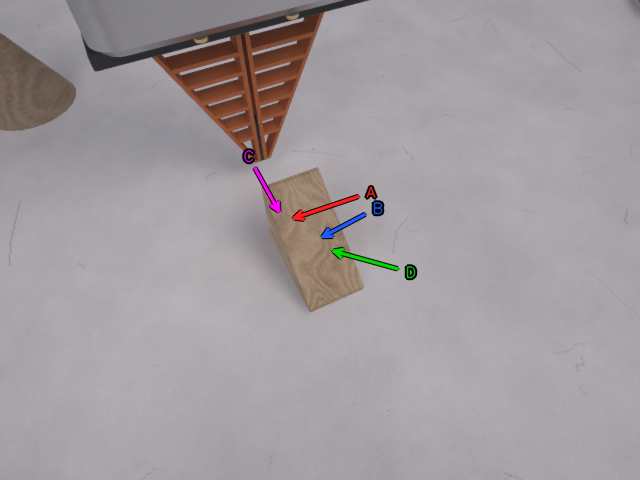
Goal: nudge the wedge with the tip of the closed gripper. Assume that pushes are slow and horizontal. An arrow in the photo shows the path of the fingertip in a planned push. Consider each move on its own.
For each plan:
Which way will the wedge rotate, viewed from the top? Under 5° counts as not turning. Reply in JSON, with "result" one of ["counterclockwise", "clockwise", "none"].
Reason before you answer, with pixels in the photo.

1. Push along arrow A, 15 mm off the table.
Center of mass: [308, 236]
Path: [357, 196] to [294, 217]
Looking along the push, its line passes 9 mm right of the center of mass.
Pushing on the right turns it counterclockwise.
Answer: {"result": "counterclockwise"}

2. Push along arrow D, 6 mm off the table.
Center of mass: [308, 236]
Path: [396, 268] to [334, 251]
The line of the push goes through the center of mass.
The fingertip meets that side 45° from head-on, so it slides along it, and the force ends up left of the center of mass.
That turns it clockwise.
Answer: {"result": "clockwise"}
